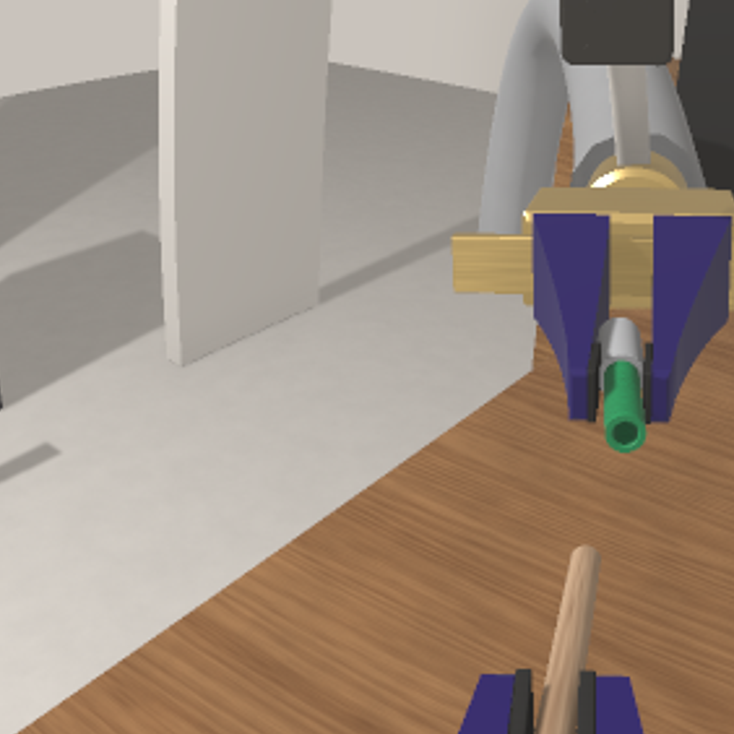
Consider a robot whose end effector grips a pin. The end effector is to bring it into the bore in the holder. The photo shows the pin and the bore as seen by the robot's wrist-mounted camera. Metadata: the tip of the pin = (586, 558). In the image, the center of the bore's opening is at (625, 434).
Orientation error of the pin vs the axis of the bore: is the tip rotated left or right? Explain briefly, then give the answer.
Tip at (586, 558)
30 mm back along its center line: (567, 665)
If it were straight, that would be at (583, 681)
The difference has a component of 15.3 px left
At about 7.84 px/mm, that's 15.3 / 7.84 = 2.0 mm
Its rear end leans asin(2.0 / 30) = 4° that way, so its tip points right
Final answer: right
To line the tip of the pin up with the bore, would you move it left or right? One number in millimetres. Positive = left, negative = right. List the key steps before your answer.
Tip at (586, 558), bore at (625, 434)
Gap along the axis ≈ 47.0 mm
Pushed straight in, it lands at (588, 433)
Its miss has a component of 37.0 px left
Scale that way ≈ 4.98 px/mm
Offset = 37.0 / 4.98 = 7.4 mm
Final answer: -7.4
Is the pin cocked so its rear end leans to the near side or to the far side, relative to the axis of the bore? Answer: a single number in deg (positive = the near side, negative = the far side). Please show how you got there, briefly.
Tip at (586, 558)
30 mm back along its center line: (567, 665)
If it were straight, that would be at (583, 681)
The difference has a component of 16.2 px to the near side
At about 5.92 px/mm, that's 16.2 / 5.92 = 2.7 mm
Its rear end leans asin(2.7 / 30) = 5° that way, so its tip points to the far side
Final answer: 5
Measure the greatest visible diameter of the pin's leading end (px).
30 px
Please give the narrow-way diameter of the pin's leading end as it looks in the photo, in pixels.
26 px
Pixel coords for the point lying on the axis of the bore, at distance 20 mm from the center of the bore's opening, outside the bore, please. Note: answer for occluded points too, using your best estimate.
(628, 480)
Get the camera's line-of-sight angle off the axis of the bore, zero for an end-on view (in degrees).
25°
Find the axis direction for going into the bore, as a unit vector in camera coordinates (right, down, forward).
[0.03, -0.30, 0.95]
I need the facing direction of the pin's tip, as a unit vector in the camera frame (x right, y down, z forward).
[0.09, -0.21, 0.97]
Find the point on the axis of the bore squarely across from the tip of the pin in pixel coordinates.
(633, 559)
